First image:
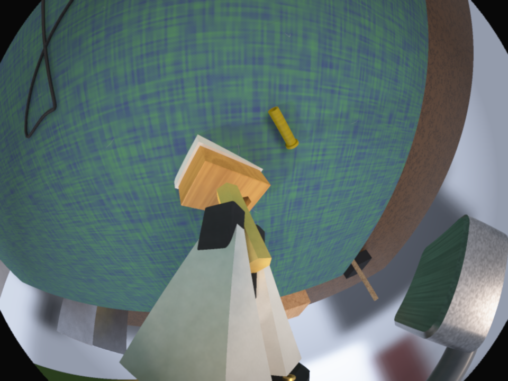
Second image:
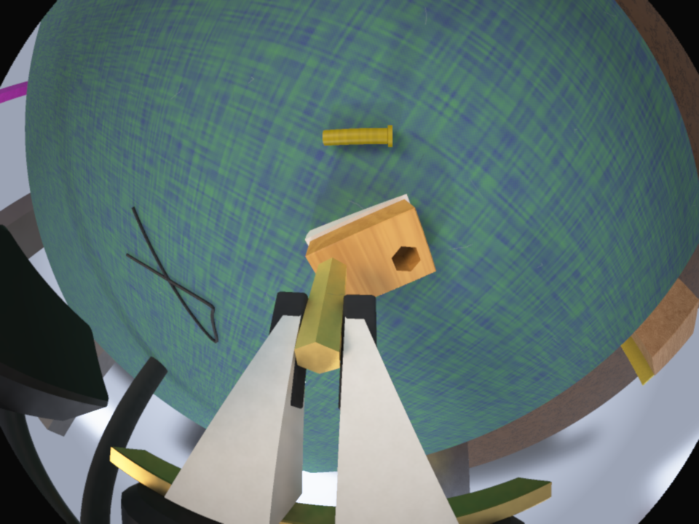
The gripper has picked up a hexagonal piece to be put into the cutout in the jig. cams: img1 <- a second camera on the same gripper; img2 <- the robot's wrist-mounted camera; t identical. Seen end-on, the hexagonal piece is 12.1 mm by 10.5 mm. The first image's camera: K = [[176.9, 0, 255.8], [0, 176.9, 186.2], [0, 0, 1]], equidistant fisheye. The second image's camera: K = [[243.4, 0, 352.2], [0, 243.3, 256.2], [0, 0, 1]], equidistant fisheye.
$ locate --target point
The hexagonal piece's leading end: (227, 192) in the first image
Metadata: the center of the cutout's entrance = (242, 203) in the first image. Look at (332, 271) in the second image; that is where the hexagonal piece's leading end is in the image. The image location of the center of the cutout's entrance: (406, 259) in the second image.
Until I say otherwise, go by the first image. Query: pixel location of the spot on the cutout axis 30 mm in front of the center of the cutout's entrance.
(260, 237)
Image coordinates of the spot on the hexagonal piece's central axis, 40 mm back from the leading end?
(255, 261)
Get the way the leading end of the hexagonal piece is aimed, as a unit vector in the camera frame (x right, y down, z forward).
[-0.36, -0.60, 0.71]
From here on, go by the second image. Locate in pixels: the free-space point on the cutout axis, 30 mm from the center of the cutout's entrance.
(426, 296)
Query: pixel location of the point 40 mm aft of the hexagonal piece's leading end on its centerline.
(318, 353)
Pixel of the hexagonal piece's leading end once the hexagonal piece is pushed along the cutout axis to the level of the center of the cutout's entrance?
(333, 254)
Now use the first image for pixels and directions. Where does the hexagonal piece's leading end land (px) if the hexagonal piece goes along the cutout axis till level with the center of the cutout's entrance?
(219, 174)
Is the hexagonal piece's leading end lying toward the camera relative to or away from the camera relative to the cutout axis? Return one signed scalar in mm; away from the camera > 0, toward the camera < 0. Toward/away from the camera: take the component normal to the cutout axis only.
-32.3
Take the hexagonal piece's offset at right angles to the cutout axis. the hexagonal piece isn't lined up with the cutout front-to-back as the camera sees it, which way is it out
forward, toward the camera
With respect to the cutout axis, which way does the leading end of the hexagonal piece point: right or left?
right
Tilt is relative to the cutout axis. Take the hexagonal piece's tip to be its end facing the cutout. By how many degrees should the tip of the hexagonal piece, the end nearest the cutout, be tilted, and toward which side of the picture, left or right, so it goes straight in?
2° to the left
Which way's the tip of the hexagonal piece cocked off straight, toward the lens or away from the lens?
Away
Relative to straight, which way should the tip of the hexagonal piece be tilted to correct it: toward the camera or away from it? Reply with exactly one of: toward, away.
toward
